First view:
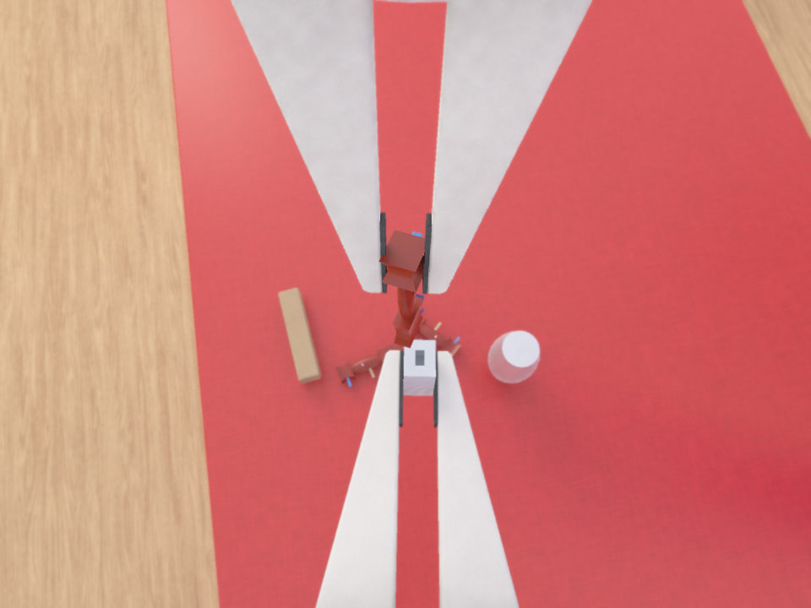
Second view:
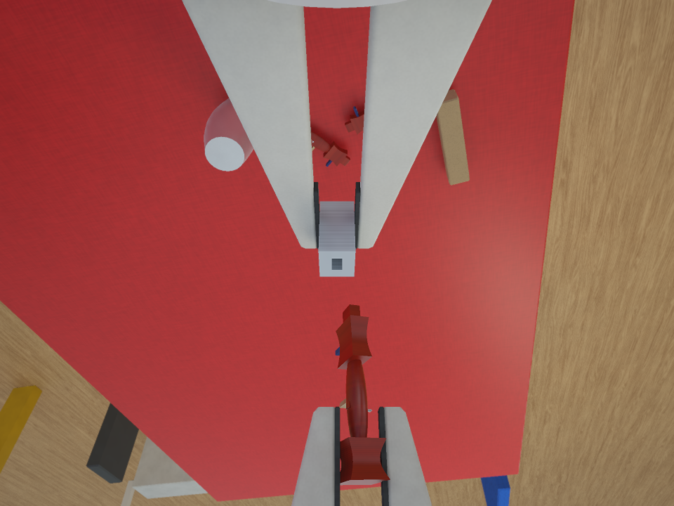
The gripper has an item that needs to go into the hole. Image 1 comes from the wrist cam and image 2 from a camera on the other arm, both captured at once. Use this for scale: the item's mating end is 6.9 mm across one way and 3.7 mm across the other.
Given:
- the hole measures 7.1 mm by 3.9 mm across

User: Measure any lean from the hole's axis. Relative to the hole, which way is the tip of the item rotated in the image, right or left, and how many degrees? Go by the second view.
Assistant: Left, 2 degrees
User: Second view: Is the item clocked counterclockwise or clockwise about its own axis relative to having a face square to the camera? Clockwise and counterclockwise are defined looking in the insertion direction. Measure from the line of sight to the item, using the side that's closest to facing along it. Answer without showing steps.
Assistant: Clockwise
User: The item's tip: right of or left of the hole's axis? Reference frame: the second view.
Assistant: Right
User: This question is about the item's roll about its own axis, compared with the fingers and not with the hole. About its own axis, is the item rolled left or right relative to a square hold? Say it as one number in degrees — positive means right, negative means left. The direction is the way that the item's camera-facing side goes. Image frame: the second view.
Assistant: 20
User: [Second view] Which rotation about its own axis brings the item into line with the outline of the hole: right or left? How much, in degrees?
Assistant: 20° left
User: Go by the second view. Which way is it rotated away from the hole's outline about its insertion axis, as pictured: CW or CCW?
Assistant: CW
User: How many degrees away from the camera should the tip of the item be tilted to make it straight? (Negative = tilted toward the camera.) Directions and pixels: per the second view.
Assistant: 5°
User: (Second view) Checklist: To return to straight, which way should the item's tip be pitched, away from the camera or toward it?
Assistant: The tip should be pitched 5° away from the camera.
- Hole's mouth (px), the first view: (419, 357)
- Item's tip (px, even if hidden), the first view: (408, 338)
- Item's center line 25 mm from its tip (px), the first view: (407, 302)
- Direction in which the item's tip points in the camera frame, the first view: [0.03, 0.55, 0.84]
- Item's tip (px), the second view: (350, 308)
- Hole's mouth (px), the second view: (336, 264)
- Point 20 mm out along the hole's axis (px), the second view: (336, 312)
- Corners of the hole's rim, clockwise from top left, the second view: (331, 258), (342, 258), (342, 269), (331, 269)
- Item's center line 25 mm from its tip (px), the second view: (355, 380)
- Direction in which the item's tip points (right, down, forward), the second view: [-0.04, -0.85, 0.52]
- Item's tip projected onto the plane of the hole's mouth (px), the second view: (350, 264)
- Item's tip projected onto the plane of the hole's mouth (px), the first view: (408, 356)
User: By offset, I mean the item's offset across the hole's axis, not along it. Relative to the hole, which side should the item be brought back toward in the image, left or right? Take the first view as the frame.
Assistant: Right
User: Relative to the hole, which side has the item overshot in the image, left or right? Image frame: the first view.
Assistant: Left
